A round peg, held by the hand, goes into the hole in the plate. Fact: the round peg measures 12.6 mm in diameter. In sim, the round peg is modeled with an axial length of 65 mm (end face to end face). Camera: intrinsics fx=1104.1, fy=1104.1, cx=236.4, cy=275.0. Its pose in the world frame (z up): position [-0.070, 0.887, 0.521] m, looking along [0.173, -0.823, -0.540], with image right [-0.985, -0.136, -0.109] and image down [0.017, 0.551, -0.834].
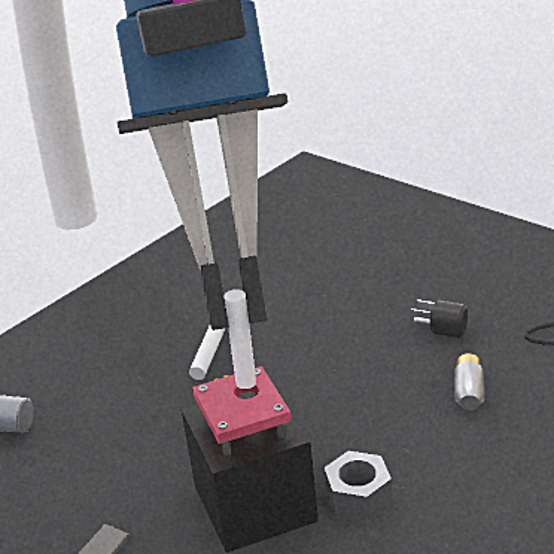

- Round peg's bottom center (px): (246, 382)
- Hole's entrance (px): (246, 390)
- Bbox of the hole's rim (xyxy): [234, 382, 258, 398]
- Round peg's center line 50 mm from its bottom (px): (237, 316)
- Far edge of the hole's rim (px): (245, 382)
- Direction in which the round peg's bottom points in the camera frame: [0.11, 0.83, 0.54]
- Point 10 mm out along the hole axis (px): (245, 377)
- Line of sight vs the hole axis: 51 deg
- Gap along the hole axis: 10.3 mm
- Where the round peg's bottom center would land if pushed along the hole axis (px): (247, 395)

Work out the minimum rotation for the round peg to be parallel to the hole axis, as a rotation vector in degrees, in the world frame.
[0, 0, 0]

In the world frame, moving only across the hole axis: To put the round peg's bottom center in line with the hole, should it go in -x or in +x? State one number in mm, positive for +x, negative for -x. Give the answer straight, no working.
1.4

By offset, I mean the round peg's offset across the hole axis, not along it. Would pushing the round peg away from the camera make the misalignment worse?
No

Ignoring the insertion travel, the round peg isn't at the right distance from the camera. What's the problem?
It's too close to the camera.

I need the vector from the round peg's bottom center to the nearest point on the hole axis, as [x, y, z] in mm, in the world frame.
[1.4, -5.0, 0.0]
